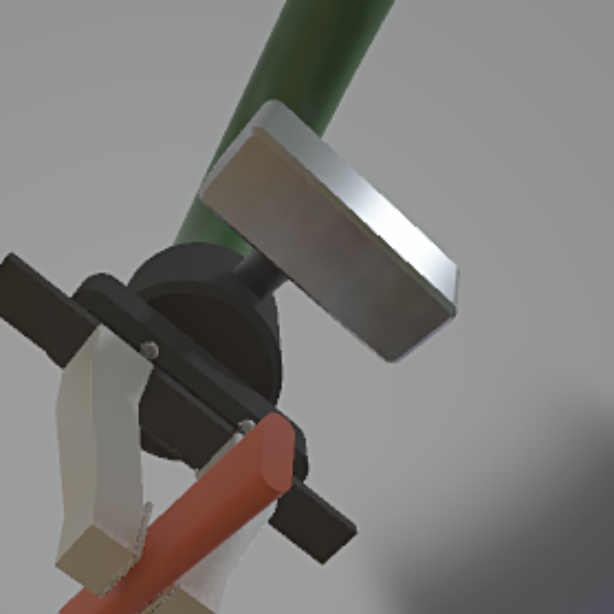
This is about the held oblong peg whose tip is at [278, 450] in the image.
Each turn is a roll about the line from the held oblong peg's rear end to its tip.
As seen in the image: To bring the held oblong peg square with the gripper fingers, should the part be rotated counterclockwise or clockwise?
clockwise
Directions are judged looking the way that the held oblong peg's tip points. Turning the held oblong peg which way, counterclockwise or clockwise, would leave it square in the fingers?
counterclockwise
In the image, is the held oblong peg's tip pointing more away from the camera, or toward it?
toward
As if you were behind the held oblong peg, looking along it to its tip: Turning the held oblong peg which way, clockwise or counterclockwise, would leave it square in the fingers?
counterclockwise
